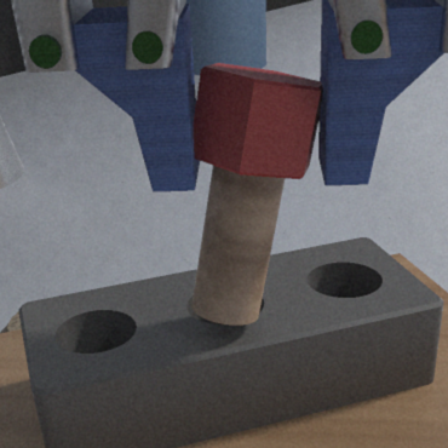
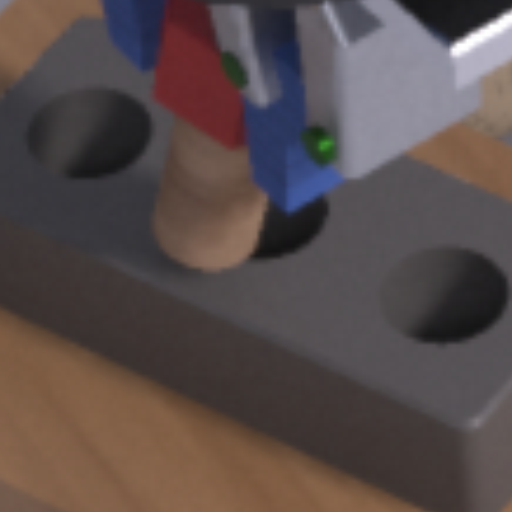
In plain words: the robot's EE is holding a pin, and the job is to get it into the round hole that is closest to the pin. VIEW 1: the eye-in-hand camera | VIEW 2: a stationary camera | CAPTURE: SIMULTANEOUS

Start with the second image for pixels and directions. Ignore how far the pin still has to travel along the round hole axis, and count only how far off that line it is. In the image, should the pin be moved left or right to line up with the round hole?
Right

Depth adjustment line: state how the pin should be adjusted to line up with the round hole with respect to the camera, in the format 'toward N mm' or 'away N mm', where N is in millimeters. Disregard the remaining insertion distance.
away 4 mm

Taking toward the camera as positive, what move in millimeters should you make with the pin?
-4 mm

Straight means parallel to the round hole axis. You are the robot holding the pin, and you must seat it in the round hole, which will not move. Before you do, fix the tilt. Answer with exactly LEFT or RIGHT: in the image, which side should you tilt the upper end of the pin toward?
LEFT

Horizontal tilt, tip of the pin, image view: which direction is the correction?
Right

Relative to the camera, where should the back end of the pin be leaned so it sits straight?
Away from the camera

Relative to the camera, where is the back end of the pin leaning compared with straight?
Toward the camera
